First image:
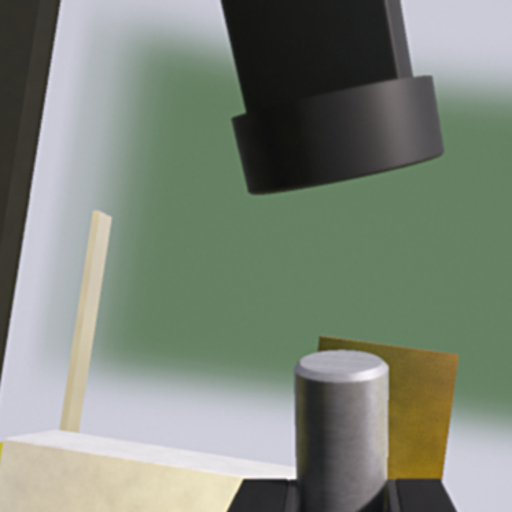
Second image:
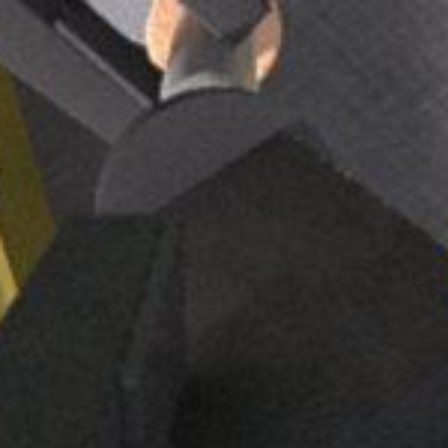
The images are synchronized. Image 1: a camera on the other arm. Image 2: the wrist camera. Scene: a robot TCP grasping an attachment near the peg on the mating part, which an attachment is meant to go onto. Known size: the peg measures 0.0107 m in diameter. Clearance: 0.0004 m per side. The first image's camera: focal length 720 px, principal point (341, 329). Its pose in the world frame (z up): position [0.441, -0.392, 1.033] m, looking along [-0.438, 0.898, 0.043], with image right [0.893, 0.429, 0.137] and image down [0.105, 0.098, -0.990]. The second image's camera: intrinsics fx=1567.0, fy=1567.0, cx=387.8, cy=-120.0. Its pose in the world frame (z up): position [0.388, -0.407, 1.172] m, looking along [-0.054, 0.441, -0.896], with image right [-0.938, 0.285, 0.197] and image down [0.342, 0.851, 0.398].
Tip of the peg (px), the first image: (341, 361)
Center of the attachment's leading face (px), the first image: (346, 174)
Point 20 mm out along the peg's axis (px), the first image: (340, 180)
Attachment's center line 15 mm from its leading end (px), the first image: (317, 27)
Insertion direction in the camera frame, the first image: [0.00, 0.97, 0.24]
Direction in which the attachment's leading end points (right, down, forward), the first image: [0.20, 0.94, 0.26]
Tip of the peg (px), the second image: (208, 125)
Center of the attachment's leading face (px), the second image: (215, 204)
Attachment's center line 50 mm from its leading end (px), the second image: (301, 331)
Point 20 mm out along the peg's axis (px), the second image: (204, 183)
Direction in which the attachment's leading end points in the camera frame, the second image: [-0.21, 0.05, 0.98]
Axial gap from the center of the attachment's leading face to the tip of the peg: 21 mm
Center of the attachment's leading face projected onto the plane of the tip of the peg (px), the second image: (217, 141)
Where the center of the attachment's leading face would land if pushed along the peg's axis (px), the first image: (346, 356)

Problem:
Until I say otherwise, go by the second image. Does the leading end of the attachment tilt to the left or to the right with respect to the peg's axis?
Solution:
Left

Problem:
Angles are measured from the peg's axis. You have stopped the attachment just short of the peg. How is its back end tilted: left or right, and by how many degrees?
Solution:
Right, 6°

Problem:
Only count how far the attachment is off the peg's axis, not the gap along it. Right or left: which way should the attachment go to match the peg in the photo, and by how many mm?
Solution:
Left, 1 mm

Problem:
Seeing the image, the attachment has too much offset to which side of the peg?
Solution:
The right

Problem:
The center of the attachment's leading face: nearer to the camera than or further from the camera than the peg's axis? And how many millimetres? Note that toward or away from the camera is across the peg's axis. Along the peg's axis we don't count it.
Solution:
Further, 2 mm

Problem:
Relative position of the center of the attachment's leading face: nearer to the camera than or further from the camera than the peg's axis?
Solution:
Further

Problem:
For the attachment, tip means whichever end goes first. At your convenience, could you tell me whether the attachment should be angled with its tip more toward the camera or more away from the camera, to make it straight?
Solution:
Toward

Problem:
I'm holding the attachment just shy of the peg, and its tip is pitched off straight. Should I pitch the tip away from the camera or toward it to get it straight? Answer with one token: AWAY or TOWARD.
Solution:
TOWARD
